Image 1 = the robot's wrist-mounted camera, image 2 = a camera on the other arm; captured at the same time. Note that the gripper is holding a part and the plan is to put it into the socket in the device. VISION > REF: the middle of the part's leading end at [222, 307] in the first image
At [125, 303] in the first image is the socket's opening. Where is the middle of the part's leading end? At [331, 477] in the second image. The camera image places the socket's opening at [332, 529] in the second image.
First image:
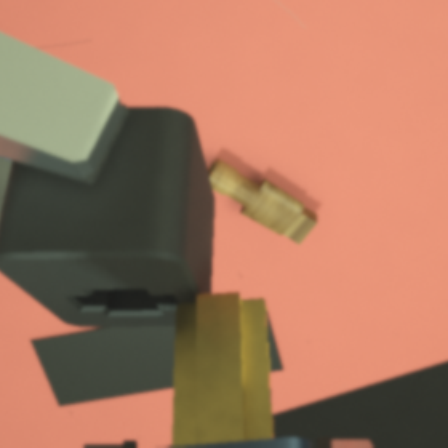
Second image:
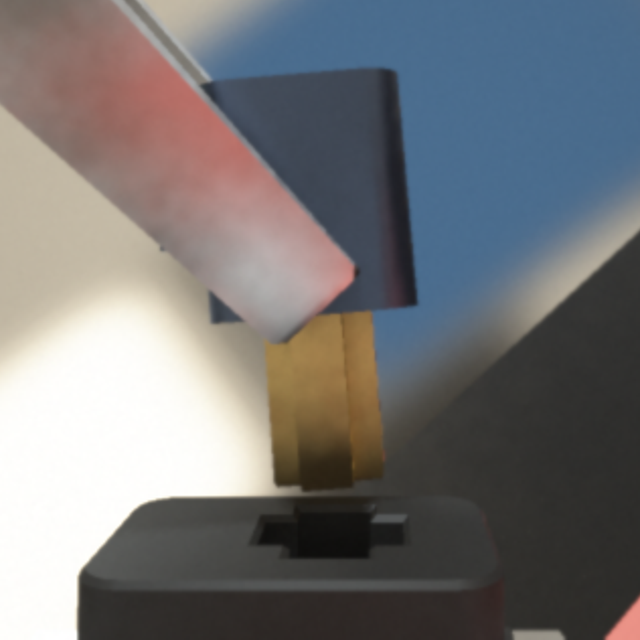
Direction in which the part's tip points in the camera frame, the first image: [-0.07, -0.79, 0.61]

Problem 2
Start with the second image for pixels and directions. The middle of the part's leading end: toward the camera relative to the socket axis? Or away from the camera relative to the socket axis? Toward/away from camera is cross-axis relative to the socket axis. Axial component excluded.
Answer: Away

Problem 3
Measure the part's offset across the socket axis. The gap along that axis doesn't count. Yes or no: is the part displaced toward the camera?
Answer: No
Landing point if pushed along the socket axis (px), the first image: [222, 300]

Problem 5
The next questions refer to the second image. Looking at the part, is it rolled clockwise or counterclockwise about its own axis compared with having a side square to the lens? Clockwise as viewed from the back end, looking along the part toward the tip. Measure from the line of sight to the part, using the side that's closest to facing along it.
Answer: Clockwise
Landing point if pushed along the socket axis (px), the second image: [331, 486]
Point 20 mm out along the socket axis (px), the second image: [332, 335]
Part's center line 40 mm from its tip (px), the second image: [307, 153]
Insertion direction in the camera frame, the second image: [0.00, 1.00, -0.07]

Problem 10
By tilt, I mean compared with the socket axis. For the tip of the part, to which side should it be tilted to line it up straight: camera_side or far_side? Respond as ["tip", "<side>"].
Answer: ["tip", "far_side"]

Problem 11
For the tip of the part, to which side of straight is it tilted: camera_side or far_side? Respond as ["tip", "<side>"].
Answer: ["tip", "camera_side"]
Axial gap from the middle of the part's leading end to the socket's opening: 1 mm
